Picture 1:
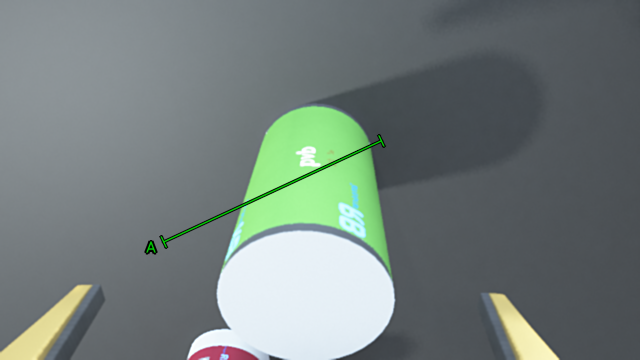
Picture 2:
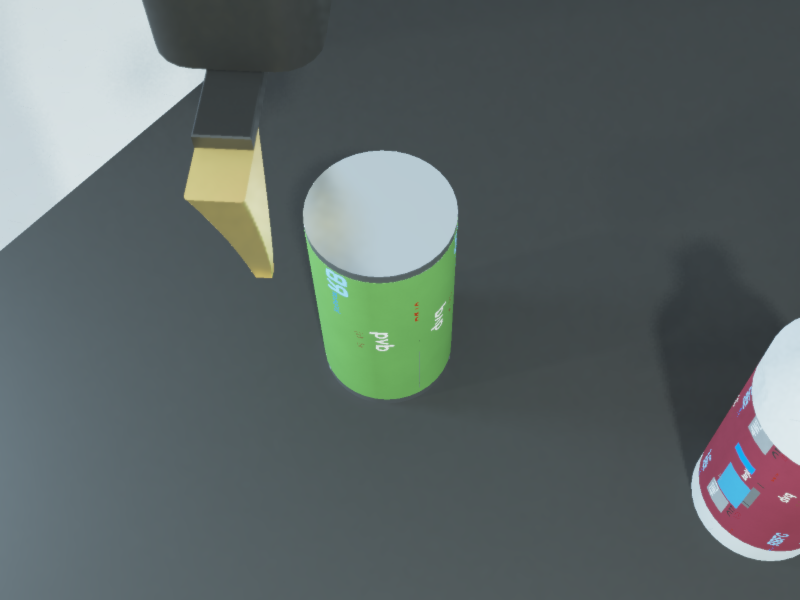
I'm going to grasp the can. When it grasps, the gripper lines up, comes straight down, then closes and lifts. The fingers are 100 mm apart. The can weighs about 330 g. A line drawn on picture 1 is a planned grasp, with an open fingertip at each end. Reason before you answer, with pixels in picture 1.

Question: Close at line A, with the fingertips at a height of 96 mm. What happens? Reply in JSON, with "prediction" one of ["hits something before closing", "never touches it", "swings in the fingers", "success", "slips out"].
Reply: Open fingertips: (163, 241) and (381, 140)
Way in: clear.
The fingers overlap it by 26 mm from their tips.
They meet a corner or a slope.
That's too steep for friction to hold.
Answer: {"prediction": "slips out"}
